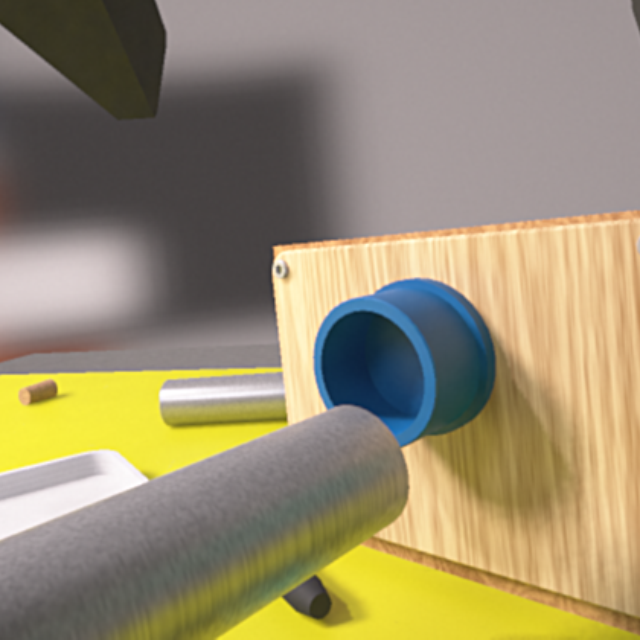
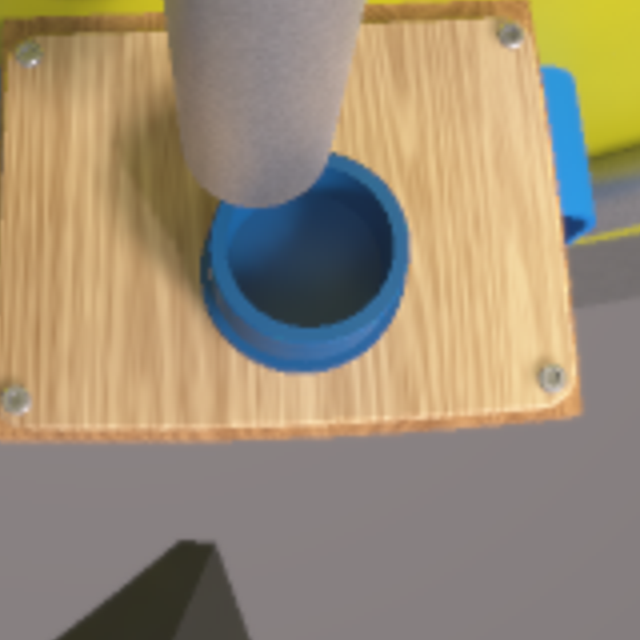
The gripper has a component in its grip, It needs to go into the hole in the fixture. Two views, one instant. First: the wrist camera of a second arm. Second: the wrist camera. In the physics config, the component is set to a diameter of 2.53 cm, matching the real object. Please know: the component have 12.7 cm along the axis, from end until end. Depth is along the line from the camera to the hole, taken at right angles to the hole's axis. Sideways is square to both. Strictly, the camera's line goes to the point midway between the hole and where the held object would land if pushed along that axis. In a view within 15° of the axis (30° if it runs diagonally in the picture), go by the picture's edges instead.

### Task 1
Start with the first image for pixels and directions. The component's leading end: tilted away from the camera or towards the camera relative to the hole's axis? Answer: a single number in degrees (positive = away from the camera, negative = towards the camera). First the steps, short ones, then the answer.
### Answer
If it were straight, the component would be seen about 44° from end-on
It's seen about 44° from end-on
Its back end leans 44 - 44 = 0°
Final answer: 0
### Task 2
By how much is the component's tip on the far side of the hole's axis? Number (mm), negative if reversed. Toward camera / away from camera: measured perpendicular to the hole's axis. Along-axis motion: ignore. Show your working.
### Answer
The first image: leading end at [357, 466], hole at [369, 374]
The second image: leading end at [256, 135], hole at [310, 244]
Let g be the gap along the axis, d the offset away from the first image's camera, and s the offset downward in the first image
s ≈ 17.0 mm
In the first image it looks 8.8 mm out along the axis: 0.65 g + 0.76 d - 0.07 s = 8.8
In the second image it looks -13.4 mm across the axis (right is positive): 0.75 d - 0.66 s = -13.4
Solving: g = 18.8 mm, d = -2.9 mm
Final answer: -2.9
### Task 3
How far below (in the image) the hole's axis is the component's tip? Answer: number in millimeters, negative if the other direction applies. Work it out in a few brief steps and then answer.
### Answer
Leading end at [357, 466], hole at [369, 374]
Gap along the axis ≈ 18.7 mm
Pushed straight in, it lands at [409, 439]
Its miss has a component of 76.2 px down in the image
Scale that way ≈ 4.48 px/mm
Offset = 76.2 / 4.48 = 17.0 mm
Final answer: 17.0
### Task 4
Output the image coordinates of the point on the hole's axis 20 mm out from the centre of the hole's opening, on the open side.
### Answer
[311, 394]
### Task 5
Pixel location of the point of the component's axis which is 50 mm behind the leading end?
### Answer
[148, 574]
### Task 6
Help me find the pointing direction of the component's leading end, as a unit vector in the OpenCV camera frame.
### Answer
[0.69, -0.11, 0.72]
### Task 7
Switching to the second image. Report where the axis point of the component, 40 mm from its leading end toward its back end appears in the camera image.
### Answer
[261, 32]
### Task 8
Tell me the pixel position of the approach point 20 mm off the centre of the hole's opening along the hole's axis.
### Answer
[318, 213]
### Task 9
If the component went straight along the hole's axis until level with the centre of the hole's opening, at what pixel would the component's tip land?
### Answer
[254, 170]
